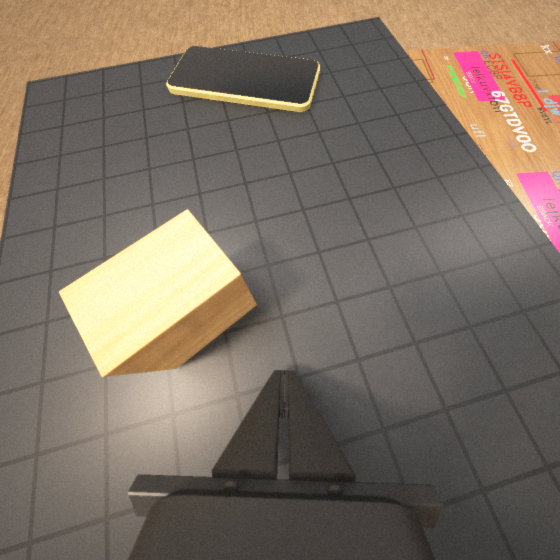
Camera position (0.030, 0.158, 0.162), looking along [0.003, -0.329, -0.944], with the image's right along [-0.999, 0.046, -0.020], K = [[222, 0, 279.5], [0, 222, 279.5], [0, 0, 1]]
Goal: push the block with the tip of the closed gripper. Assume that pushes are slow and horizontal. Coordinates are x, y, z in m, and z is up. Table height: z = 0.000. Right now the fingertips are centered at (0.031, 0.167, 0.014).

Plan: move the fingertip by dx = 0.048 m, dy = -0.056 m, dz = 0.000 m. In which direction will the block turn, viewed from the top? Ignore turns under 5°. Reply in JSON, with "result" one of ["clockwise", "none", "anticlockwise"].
{"result": "anticlockwise"}

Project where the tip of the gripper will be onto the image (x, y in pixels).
(211, 290)

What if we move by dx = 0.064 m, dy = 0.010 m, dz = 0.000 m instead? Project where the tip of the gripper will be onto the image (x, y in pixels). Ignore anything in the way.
(179, 396)

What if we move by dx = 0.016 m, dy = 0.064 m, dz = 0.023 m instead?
(255, 542)

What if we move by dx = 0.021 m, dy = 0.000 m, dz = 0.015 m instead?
(247, 377)

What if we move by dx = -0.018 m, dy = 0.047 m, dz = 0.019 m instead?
(327, 484)
